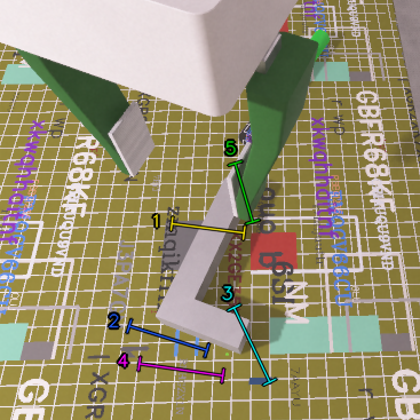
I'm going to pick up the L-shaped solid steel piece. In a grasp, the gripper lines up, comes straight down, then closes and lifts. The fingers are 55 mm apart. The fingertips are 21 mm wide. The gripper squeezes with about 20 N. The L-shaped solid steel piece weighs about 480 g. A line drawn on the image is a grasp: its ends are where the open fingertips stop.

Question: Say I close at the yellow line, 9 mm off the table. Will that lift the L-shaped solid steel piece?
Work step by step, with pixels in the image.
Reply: Open fingertips: (171, 223) and (244, 232)
Way in: clear.
The fingers overlap it by 12 mm from their tips.
Width at the pads: 21 mm
Once gripped, the pads press on it head-on.
Weight: about 480 g
Center of mass: (209, 270), 33 mm horizontally from the middle of where it's gripped
The pads can hold that.
Answer: Yes.
